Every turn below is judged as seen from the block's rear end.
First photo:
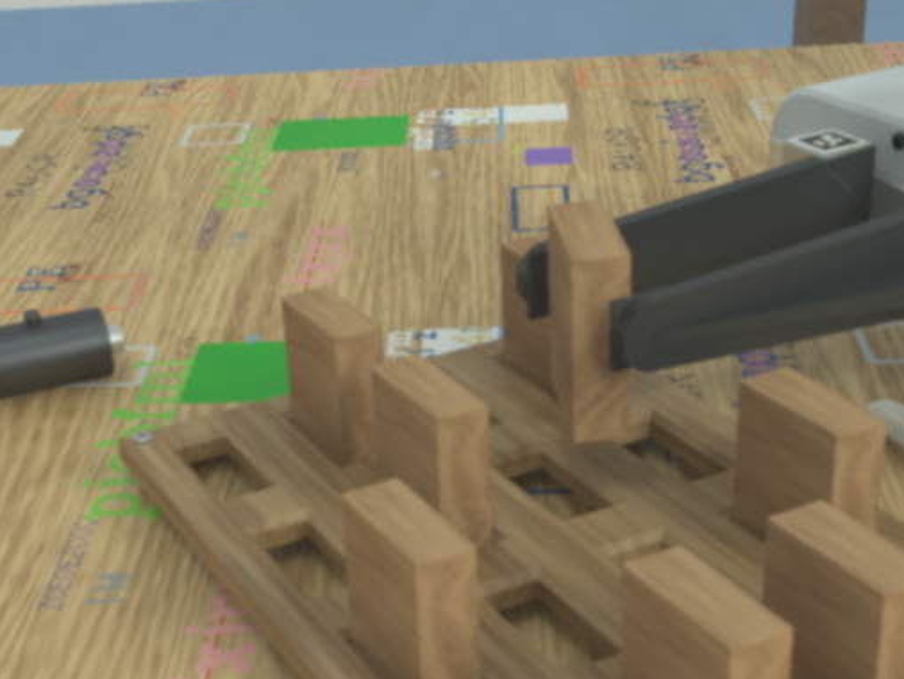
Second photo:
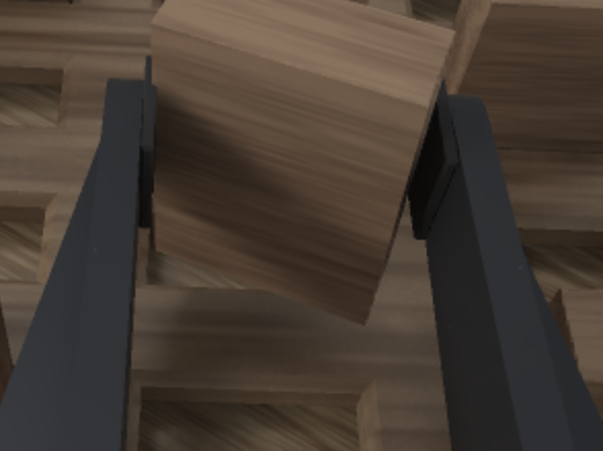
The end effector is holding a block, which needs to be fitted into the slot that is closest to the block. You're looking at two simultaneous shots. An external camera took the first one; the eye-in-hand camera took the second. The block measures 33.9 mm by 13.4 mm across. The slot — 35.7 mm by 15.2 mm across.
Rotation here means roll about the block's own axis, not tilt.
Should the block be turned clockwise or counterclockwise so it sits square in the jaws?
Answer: counterclockwise
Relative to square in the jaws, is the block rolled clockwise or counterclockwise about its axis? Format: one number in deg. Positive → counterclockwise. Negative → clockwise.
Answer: -22
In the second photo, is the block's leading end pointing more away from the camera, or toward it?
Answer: away
